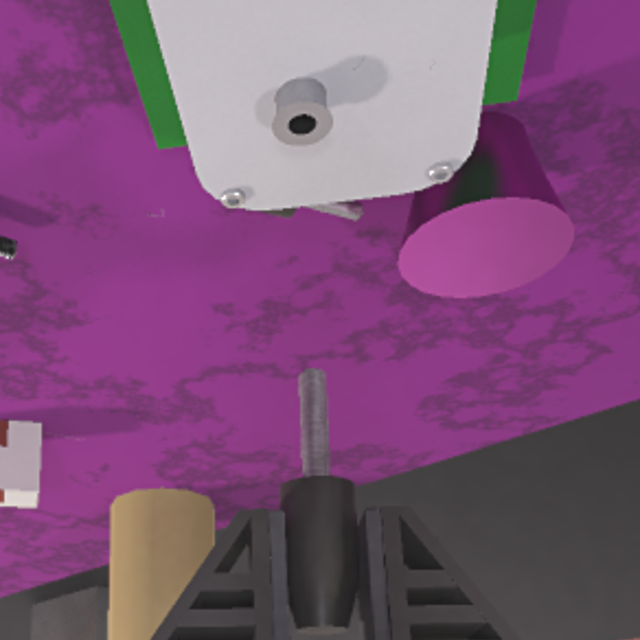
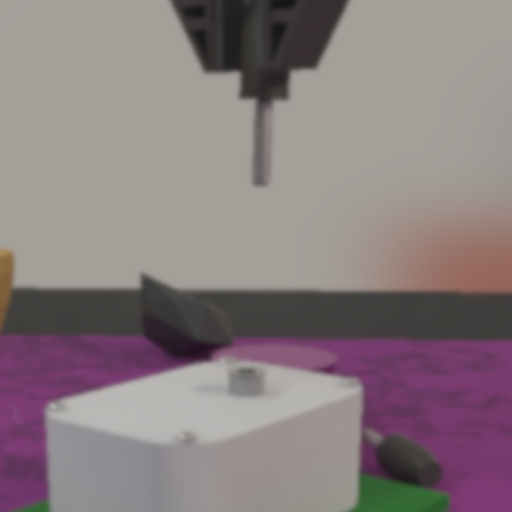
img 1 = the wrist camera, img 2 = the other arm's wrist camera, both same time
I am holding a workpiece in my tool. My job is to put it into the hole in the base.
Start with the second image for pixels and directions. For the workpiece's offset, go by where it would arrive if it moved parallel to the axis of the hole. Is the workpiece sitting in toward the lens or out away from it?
out

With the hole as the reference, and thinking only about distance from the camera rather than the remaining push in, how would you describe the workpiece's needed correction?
Closer to the camera

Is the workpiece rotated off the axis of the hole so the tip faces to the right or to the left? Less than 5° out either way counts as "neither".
neither

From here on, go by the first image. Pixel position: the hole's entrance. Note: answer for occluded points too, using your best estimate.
[302, 124]

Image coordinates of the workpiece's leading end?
[312, 372]

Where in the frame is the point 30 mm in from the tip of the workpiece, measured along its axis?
[320, 569]

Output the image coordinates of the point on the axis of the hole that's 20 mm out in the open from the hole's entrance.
[307, 234]

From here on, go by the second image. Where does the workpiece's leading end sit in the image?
[260, 185]

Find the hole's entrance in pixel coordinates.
[246, 371]

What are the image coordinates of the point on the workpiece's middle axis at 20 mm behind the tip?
[264, 89]

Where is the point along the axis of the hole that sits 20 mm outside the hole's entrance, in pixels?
[247, 283]

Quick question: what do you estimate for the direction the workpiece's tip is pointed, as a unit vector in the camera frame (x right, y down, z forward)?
[-0.02, 0.95, 0.30]

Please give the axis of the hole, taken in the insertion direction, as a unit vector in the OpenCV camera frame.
[0.00, 0.95, 0.31]

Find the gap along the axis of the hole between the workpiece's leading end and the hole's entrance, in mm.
41.0 mm

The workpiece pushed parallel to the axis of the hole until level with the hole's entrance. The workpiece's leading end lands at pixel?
[258, 368]

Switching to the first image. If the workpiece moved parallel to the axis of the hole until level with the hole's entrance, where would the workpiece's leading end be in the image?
[301, 141]

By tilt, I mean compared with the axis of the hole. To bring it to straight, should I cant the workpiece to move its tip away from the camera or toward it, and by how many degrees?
Tip away from the camera, 2°

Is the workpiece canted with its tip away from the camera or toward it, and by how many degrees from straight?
Tip toward the camera, 2°
